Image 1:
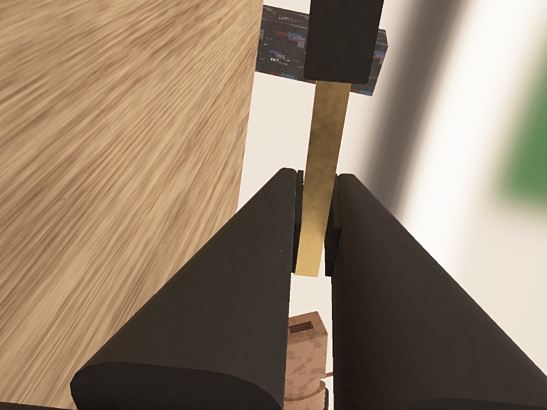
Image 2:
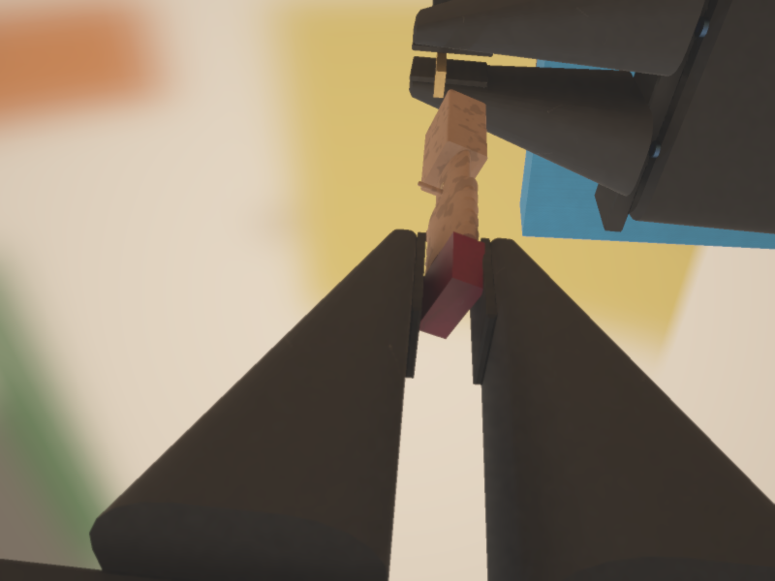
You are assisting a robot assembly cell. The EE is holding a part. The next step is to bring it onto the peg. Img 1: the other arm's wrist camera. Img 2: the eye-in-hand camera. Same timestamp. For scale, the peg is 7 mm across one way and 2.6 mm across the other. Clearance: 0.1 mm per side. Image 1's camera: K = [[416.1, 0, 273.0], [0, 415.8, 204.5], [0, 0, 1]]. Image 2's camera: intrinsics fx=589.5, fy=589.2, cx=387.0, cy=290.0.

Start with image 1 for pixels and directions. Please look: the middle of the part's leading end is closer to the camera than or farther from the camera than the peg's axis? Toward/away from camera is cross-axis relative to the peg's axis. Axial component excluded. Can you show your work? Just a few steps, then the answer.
Image 1: leading end at [300, 327], peg at [305, 272]
Image 2: leading end at [454, 120], peg at [439, 84]
Let g be the gap along the axis, d the offset away from image 1's camera, and s the offset to the right in image 1
s ≈ 1.1 mm
In image 1 it looks 16.2 mm out along the axis: 0.71 g - 0.7 d = 16.2
In image 2 it looks 4.1 mm across the axis (right is positive): -1.0 d + 0.04 s = 4.1
Solving: g = 18.8 mm, d = -4.1 mm
Answer: Closer
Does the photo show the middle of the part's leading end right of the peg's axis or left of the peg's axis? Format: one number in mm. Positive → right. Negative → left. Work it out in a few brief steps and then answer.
Leading end at [300, 327], peg at [305, 272]
Gap along the axis ≈ 18.7 mm
Pushed straight on, it lands at [307, 284]
Its miss has a component of 3.9 px right
Scale that way ≈ 3.61 px/mm
Offset = 3.9 / 3.61 = 1.1 mm
Answer: 1.1
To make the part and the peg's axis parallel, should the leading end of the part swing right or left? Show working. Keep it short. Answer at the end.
Leading end at [300, 327]
30 mm back along its center line: [300, 383]
If it were straight, that would be at [292, 382]
The difference has a component of 8.6 px right
At about 2.94 px/mm, that's 8.6 / 2.94 = 2.9 mm
Its rear end leans asin(2.9 / 30) = 6° that way, so its leading end points left
Answer: Right
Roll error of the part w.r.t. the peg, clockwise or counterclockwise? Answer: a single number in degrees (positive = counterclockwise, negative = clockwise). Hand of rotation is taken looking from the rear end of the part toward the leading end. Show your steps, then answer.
Across its leading end, its midline runs from [278, 332] to [323, 321]
Matched to the peg, that would run from [277, 326] to [324, 328]
So it's rolled about 19° clockwise
Answer: -19
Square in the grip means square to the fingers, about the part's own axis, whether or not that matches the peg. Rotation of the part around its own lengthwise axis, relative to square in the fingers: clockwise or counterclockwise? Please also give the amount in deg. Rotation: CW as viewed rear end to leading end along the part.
19 degrees clockwise
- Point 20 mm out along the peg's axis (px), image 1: [298, 318]
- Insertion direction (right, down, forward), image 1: [0.06, -0.81, -0.58]
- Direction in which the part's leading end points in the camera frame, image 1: [-0.04, -0.81, -0.58]
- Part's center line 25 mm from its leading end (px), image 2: [452, 183]
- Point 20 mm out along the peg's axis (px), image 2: [437, 118]
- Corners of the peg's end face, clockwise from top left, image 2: [436, 71], [446, 72], [443, 97], [433, 97]
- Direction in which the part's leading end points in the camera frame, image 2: [0.09, -0.73, 0.67]
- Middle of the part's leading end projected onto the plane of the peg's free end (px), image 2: [455, 88]
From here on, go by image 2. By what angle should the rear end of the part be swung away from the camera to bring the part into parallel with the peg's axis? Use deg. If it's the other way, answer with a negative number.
-6
